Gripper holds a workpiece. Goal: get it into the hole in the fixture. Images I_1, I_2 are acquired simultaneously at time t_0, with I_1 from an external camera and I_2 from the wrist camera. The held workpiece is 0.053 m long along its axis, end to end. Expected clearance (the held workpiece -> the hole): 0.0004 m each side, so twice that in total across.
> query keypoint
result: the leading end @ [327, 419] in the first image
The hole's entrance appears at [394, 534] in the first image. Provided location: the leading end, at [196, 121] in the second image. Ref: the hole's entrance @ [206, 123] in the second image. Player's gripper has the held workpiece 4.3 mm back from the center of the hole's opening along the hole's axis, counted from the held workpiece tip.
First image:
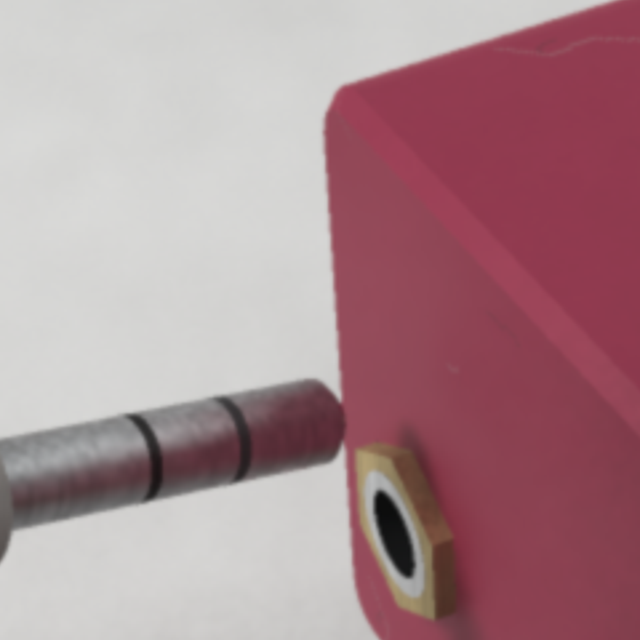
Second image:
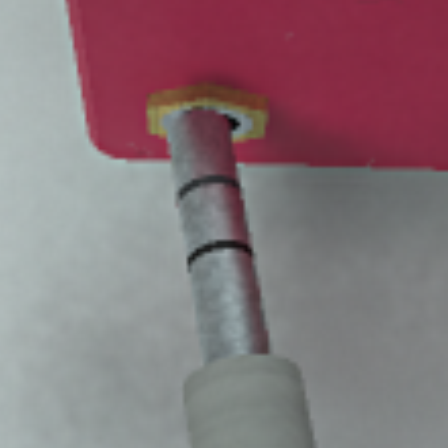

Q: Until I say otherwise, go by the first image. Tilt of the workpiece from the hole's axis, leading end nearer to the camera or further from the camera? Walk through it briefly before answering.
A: If it were straight, the workpiece would be seen about 72° from end-on
It's seen about 54° from end-on
Its rear end leans 72 - 54 = 18° nearer to the camera, so its leading end points further from the camera
Final answer: Further
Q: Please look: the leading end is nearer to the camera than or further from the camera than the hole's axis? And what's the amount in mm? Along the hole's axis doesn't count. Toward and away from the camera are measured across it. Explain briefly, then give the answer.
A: The first image: leading end at [327, 419], hole at [394, 534]
The second image: leading end at [196, 121], hole at [206, 123]
Let g be the gap along the axis, d the offset away from the first image's camera, and s the offset downward in the first image
s ≈ -9.6 mm
In the first image it looks 1.8 mm out along the axis: 0.95 g + 0.31 d + 0.01 s = 1.8
In the second image it looks -1.0 mm across the axis (right is positive): -0.74 d + 0.67 s = -1.0
Solving: g = 4.4 mm, d = -7.3 mm
Final answer: 7.3 mm nearer
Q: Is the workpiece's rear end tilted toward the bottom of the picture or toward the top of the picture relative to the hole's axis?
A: Up
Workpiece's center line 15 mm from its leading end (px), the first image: [155, 454]
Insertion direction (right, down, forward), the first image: [0.93, -0.31, 0.19]
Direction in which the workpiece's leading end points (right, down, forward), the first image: [0.86, -0.17, 0.48]
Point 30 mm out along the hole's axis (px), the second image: [195, 395]
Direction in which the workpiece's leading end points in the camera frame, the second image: [-0.07, -0.83, 0.55]
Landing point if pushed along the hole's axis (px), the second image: [198, 81]
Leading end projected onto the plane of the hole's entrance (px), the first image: [381, 400]
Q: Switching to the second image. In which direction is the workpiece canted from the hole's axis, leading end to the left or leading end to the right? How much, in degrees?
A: 10° left
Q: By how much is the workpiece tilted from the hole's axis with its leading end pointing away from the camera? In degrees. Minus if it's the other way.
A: 17
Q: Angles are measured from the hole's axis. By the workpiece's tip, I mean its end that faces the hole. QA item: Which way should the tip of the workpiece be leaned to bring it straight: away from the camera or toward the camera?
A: The tip should be leaned 17° toward the camera.
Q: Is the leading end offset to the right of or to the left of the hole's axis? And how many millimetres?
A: 1.0 mm left
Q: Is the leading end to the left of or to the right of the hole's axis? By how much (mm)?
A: 1.0 mm left
